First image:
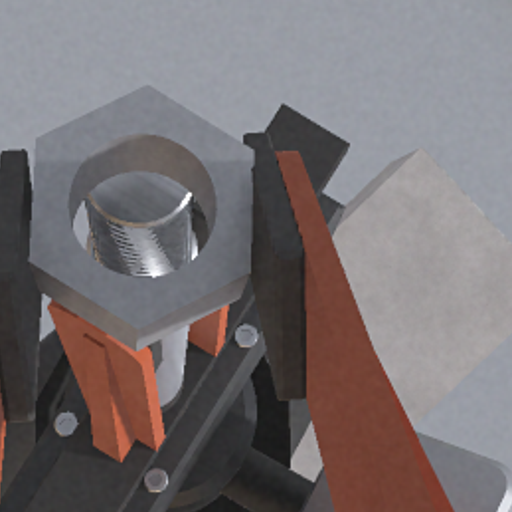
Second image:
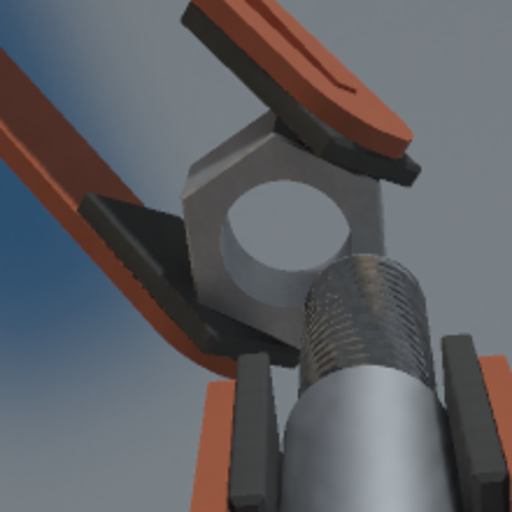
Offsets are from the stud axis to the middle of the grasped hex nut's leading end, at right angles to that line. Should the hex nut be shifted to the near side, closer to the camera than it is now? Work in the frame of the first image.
No
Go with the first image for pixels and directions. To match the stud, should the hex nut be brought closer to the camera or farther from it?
Farther
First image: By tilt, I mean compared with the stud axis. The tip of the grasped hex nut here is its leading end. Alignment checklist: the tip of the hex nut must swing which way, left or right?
right
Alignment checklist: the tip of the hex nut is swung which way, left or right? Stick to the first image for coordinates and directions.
left
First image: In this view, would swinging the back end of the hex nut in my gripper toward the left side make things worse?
No
